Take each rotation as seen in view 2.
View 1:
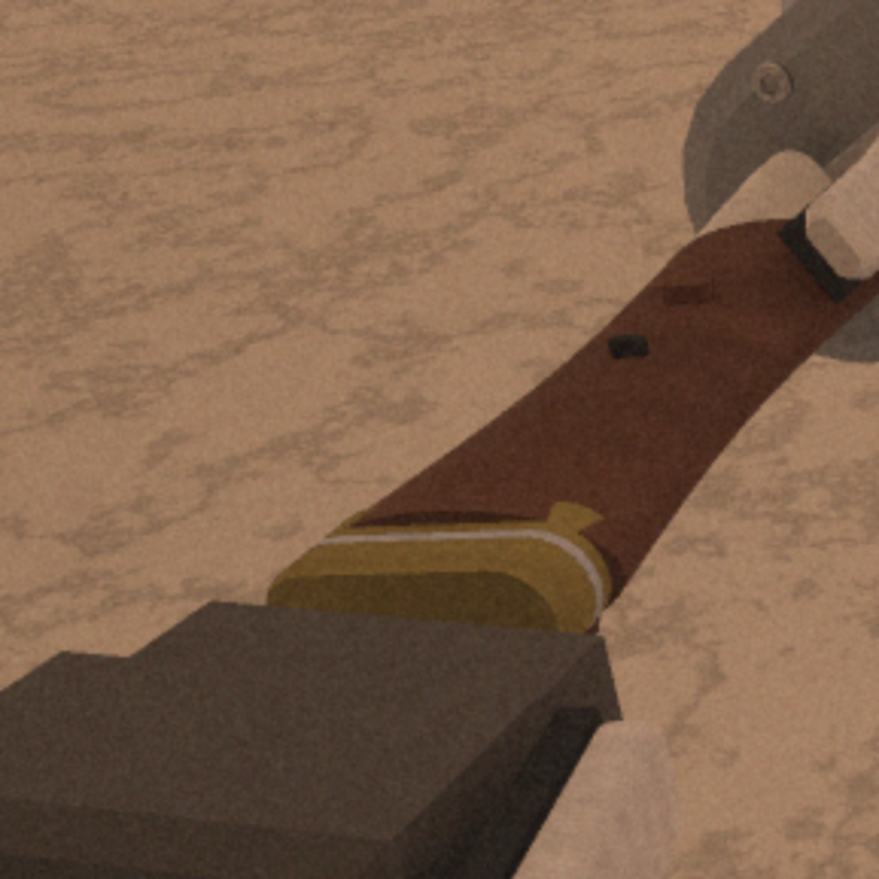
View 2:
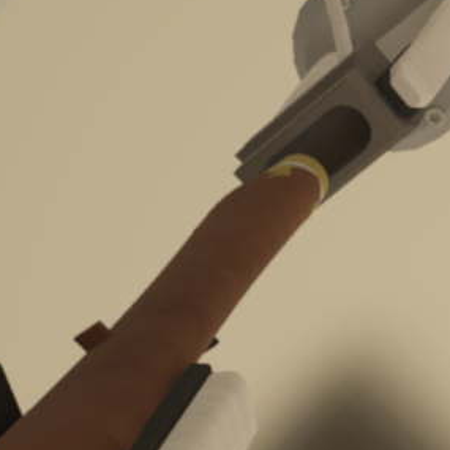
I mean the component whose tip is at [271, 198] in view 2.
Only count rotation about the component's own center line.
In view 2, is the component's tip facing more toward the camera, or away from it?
away

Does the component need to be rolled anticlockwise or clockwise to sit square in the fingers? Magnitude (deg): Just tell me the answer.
32° clockwise

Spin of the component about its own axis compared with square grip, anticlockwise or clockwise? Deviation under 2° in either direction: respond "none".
anticlockwise
